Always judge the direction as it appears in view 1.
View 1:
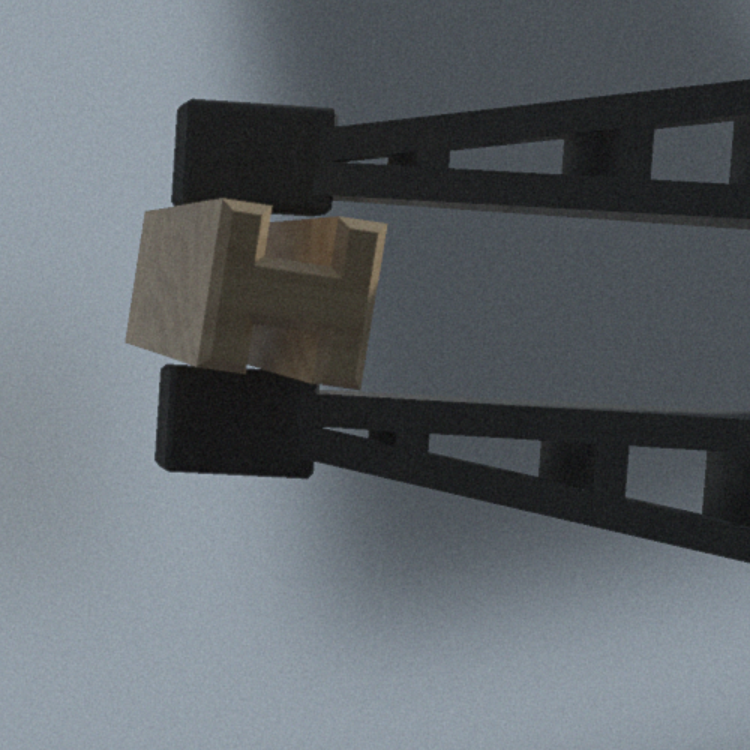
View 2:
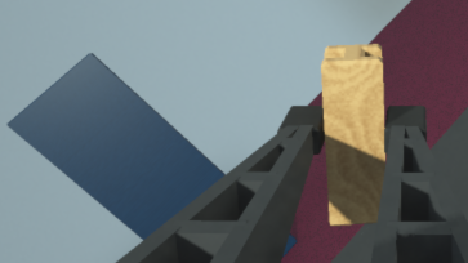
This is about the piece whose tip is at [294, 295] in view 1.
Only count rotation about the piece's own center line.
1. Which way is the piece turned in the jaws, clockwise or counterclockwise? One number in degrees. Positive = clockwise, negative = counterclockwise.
5

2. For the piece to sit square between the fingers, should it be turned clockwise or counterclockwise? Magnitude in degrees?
counterclockwise, 5°

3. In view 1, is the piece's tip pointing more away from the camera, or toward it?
toward
